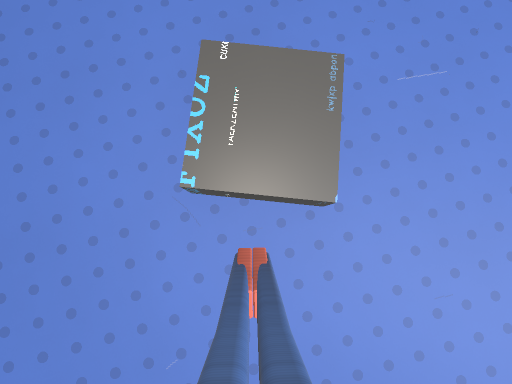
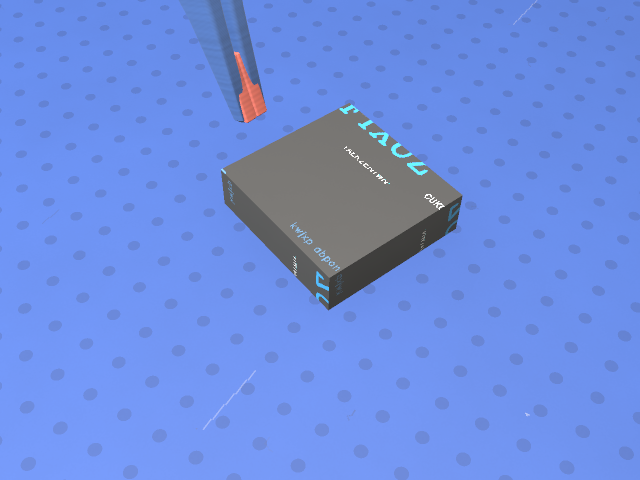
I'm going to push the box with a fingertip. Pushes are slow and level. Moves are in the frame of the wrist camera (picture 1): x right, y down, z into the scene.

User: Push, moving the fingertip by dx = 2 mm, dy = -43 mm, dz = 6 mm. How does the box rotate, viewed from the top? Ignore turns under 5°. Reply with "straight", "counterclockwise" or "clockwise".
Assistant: straight
